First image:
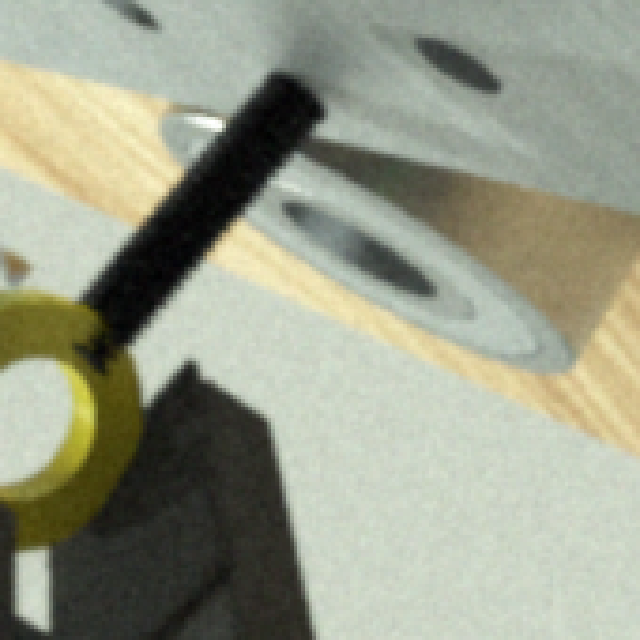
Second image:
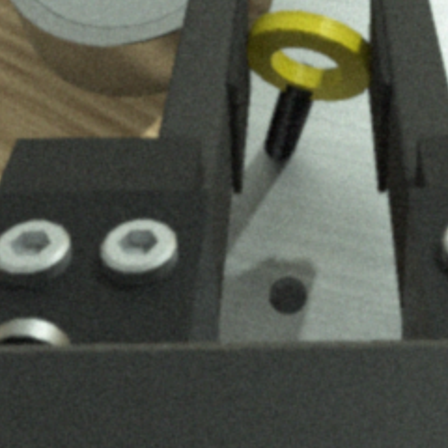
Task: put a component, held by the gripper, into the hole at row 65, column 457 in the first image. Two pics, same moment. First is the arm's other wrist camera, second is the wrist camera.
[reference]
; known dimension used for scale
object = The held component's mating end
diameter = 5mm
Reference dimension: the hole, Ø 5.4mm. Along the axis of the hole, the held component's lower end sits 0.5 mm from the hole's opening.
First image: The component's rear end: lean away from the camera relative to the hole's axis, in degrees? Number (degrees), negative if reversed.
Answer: -5
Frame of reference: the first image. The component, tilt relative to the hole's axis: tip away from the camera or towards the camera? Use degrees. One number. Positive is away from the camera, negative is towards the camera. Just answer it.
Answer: +5
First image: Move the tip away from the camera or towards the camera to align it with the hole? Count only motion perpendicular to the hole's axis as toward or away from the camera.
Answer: Towards
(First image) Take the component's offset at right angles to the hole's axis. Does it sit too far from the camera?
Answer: Yes.
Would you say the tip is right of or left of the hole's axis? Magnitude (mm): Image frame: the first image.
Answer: 7.1 mm left
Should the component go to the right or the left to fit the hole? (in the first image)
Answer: It should go to the right.
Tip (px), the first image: [299, 93]
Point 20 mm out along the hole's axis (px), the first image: [266, 379]
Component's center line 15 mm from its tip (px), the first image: [152, 266]
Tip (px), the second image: [279, 146]
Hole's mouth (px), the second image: [287, 295]
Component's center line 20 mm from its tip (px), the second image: [299, 87]
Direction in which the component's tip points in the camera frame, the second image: [-0.18, 0.51, 0.84]
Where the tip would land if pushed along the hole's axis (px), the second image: [279, 148]
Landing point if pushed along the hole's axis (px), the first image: [303, 86]
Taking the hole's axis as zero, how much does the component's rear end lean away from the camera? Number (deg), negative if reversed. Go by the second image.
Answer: -2
